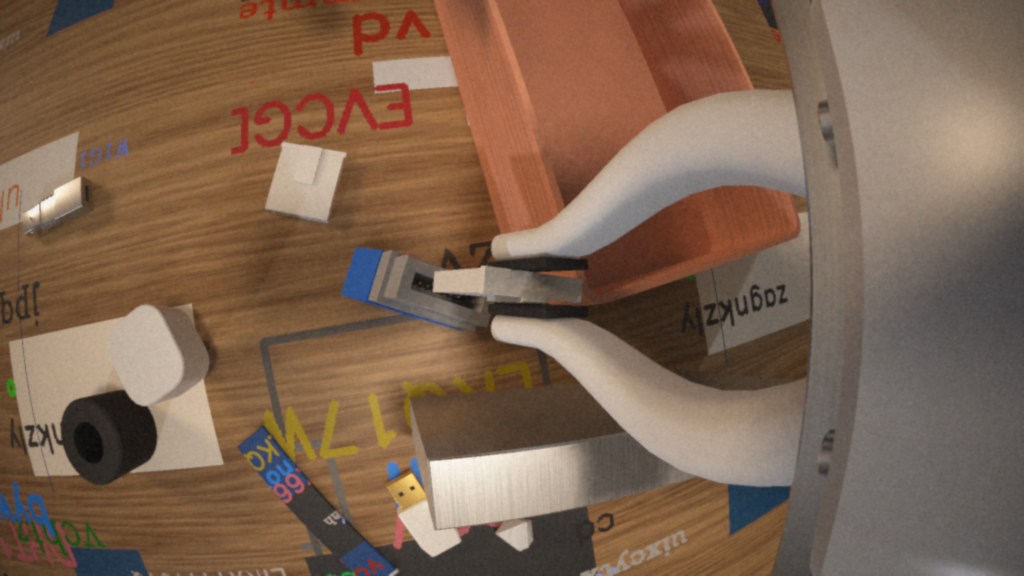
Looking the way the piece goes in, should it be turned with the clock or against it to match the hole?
With it

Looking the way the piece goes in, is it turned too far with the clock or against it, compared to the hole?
Against it

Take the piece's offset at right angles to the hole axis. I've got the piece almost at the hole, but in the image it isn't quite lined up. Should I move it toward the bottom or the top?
bottom

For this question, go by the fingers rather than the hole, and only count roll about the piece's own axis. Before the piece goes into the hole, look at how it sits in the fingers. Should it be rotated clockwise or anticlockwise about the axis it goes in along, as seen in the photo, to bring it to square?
It should be rotated anticlockwise.

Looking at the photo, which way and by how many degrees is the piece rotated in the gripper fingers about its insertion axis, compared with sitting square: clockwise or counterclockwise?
clockwise, 5°

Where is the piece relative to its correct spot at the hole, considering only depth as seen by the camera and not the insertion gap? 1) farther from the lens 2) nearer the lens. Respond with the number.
2

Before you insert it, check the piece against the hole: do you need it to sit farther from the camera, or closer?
Farther
